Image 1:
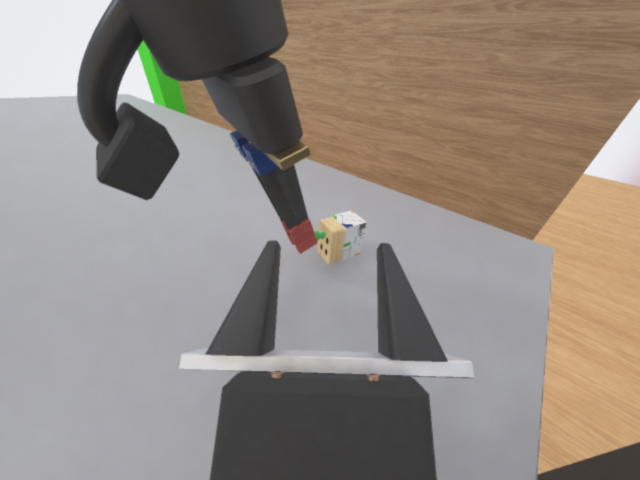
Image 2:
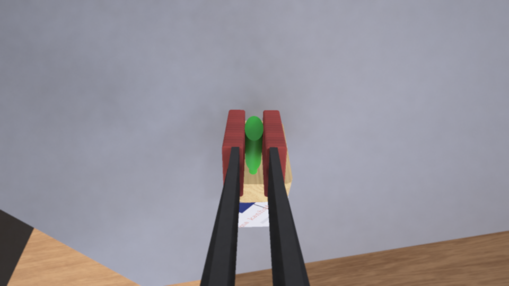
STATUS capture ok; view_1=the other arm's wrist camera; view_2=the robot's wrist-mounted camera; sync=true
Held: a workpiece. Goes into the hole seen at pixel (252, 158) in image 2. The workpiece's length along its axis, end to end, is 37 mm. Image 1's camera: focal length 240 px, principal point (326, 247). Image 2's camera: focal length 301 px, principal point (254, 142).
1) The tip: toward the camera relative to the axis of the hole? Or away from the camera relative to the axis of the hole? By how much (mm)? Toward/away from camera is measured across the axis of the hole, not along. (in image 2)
toward, 11 mm

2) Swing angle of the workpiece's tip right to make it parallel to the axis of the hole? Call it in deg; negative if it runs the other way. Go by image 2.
-2

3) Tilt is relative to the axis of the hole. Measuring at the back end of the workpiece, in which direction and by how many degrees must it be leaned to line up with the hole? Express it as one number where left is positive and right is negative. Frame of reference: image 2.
-2°

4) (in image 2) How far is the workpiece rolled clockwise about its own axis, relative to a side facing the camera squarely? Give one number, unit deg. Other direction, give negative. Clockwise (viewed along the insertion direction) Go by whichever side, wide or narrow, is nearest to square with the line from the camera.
-1

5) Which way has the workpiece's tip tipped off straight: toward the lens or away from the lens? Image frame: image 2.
Away from the lens, by 9°.

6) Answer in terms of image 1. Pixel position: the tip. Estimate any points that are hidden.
(324, 234)

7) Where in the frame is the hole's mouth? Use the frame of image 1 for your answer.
(327, 240)

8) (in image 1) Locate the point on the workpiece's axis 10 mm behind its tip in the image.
(317, 236)

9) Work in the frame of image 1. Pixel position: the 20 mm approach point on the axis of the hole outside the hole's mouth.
(312, 245)

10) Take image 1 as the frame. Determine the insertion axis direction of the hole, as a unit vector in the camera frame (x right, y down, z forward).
[0.85, -0.28, 0.45]

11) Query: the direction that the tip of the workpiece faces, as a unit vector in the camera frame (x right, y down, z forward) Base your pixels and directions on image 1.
[0.80, -0.18, 0.57]

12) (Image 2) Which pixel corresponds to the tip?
(253, 167)

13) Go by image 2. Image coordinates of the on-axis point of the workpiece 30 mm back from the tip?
(253, 136)

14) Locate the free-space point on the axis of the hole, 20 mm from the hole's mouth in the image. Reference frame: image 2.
(253, 134)

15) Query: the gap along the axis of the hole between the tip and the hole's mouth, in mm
5 mm

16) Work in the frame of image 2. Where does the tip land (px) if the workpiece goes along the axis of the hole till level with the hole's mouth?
(252, 173)

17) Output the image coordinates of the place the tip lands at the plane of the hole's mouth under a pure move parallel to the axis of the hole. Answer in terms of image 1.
(327, 233)

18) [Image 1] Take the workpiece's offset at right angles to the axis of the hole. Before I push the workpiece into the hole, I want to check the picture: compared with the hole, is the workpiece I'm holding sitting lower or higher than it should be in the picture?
higher
